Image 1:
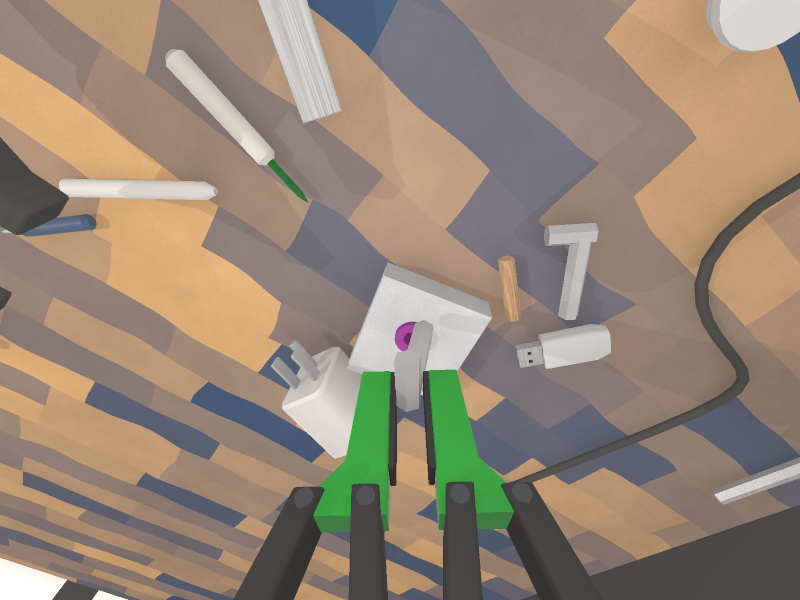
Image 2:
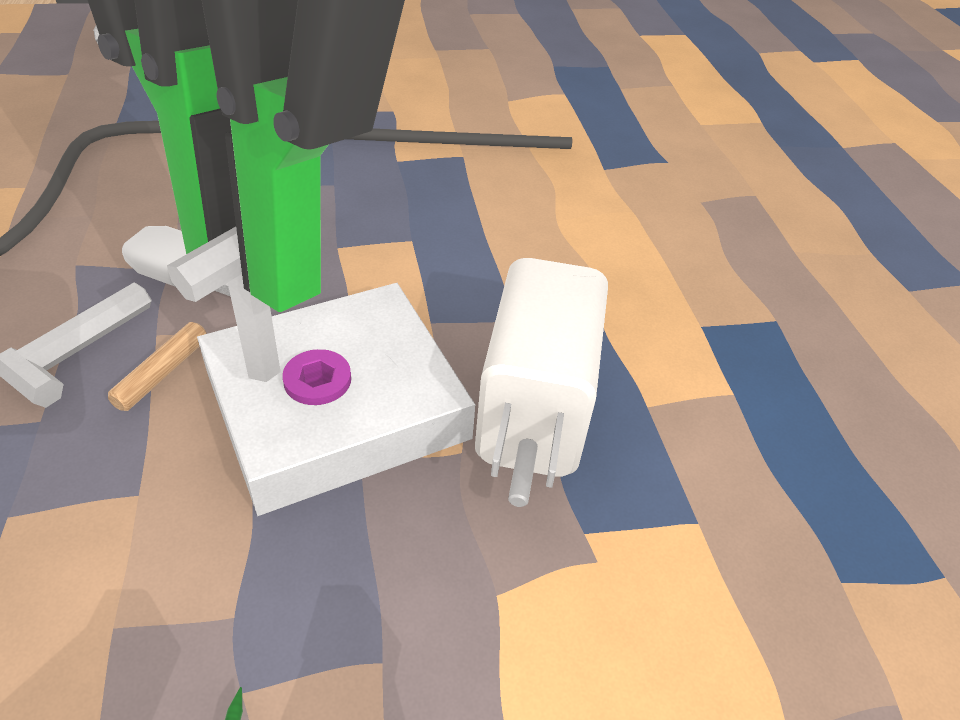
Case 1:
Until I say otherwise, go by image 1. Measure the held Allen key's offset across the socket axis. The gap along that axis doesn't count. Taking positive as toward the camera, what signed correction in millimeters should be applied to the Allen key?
-12.1 mm

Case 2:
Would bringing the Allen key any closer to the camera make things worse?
Yes

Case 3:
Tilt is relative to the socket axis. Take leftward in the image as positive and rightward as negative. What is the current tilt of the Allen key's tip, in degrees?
-6°

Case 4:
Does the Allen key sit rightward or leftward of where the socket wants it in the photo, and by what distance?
Rightward, 4.6 mm

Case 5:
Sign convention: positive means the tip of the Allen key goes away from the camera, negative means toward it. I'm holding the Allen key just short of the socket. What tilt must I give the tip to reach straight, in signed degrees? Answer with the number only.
-2

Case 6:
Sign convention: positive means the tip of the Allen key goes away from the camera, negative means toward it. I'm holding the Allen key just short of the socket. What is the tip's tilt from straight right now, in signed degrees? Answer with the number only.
2

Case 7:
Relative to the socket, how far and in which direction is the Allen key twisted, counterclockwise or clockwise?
It's twisted 23° counterclockwise.
